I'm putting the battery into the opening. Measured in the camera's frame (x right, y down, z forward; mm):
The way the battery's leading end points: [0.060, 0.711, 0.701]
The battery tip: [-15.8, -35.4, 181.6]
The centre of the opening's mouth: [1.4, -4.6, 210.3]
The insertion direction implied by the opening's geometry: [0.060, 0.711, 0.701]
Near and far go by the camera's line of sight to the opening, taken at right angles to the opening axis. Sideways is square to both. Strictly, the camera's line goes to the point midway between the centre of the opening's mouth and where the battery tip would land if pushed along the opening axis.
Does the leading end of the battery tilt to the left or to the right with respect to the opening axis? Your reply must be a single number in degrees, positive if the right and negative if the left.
0
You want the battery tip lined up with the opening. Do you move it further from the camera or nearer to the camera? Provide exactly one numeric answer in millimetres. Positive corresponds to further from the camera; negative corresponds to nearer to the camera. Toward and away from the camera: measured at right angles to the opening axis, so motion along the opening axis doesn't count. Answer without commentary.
-2.5
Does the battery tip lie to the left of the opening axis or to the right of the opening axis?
Left
